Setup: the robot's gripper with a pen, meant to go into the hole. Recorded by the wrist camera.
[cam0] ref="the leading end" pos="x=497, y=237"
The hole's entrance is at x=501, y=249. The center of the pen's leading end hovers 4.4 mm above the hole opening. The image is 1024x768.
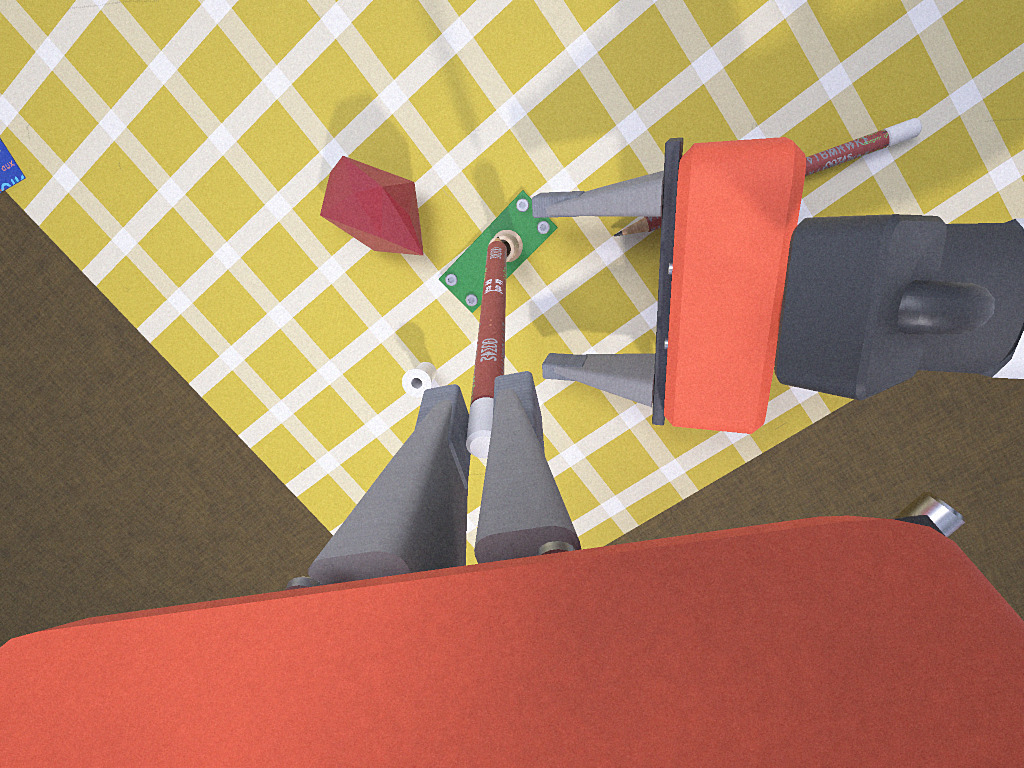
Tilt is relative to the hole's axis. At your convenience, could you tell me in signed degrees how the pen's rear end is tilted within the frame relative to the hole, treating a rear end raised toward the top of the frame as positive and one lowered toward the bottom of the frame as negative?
-17°
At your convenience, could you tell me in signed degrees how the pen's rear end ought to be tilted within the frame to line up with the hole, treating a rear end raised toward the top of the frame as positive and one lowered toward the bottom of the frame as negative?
+17°
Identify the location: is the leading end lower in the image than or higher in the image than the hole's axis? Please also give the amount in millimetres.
higher, 5.6 mm
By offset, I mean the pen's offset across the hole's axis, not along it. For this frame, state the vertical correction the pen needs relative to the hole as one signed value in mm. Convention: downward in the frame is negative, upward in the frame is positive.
-5.6 mm
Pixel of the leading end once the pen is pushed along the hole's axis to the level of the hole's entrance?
x=498, y=237
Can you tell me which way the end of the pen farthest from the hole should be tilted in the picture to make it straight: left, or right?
Left
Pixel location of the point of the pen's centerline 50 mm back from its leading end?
x=495, y=279
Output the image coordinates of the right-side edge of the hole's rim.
x=510, y=249
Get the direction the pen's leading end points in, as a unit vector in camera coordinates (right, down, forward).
[0.00, -0.56, 0.83]
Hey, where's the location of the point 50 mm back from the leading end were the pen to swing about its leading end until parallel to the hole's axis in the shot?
x=484, y=241
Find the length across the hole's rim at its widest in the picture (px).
20 px
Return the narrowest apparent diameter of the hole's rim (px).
19 px
